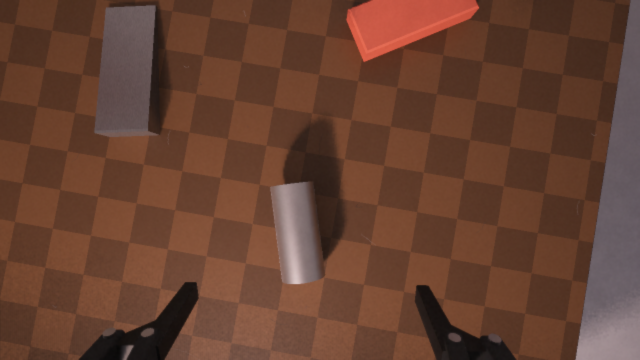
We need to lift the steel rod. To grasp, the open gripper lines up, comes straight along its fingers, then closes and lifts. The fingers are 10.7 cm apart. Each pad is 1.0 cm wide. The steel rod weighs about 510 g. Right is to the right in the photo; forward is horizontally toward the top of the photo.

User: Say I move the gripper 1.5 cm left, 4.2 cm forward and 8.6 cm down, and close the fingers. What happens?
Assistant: It slips out of the fingers as they lift.

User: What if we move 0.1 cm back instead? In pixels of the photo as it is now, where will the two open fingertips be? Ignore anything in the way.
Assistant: [197, 292] and [415, 295]

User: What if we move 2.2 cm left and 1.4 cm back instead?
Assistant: [152, 319] and [369, 322]

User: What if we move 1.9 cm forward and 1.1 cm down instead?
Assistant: [206, 248] and [409, 250]

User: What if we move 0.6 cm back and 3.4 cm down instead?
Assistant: [219, 284] and [400, 286]

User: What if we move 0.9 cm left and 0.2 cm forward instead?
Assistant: [180, 286] and [397, 288]

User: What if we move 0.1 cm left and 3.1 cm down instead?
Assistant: [216, 274] and [400, 277]

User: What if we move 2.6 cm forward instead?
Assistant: [197, 237] and [414, 239]
